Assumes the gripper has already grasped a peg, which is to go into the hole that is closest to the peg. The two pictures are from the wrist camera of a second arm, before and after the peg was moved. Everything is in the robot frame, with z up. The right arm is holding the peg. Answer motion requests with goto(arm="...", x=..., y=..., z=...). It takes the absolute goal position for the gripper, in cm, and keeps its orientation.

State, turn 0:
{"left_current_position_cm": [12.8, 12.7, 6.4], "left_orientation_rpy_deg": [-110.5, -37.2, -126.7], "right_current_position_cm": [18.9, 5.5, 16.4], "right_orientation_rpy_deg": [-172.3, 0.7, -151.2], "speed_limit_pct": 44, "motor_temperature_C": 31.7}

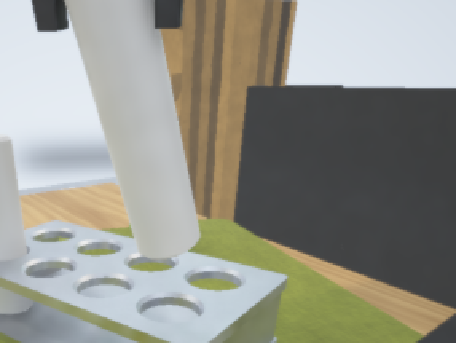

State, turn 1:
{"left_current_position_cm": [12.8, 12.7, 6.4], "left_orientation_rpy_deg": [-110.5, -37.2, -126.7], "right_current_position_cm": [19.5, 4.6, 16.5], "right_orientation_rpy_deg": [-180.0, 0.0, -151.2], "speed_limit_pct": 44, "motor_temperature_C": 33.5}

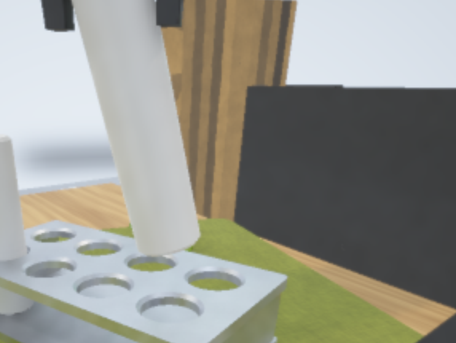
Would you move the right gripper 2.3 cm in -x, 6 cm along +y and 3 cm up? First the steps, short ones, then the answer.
Now at [19.5, 4.6, 16.5]
Move by [-2.3, 6.0, 3.0]
x: 19.5 - 2.3 = 17.2
y: 4.6 + 6.0 = 10.6
z: 16.5 + 3.0 = 19.5
Answer: goto(arm="right", x=17.2, y=10.6, z=19.5)
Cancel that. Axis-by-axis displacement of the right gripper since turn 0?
[0.6, -0.9, 0.1]
